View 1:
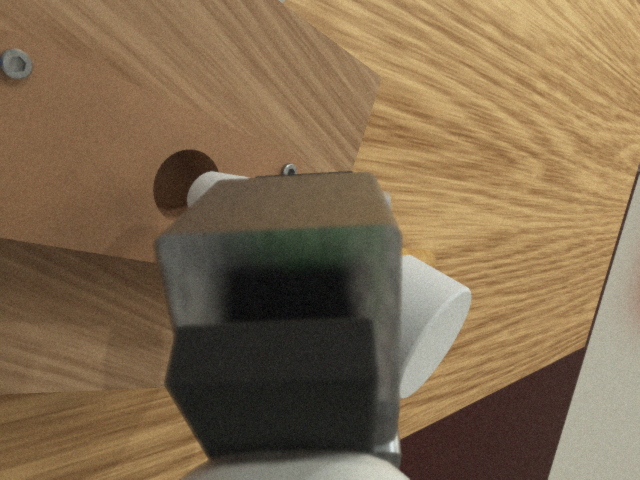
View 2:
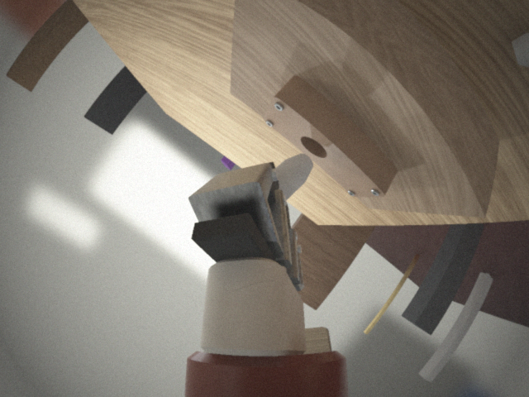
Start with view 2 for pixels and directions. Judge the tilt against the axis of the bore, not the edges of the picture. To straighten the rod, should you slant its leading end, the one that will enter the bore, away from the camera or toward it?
toward
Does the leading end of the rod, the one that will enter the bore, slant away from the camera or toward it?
away
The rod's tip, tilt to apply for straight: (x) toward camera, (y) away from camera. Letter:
x
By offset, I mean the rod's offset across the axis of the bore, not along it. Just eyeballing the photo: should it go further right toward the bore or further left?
It should go further left.
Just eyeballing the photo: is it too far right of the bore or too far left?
It's too far right.
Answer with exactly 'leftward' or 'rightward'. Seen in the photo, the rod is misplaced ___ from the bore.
rightward
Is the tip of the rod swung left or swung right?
It's swung right.
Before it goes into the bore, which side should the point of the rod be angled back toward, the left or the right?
It should be angled back toward the left.
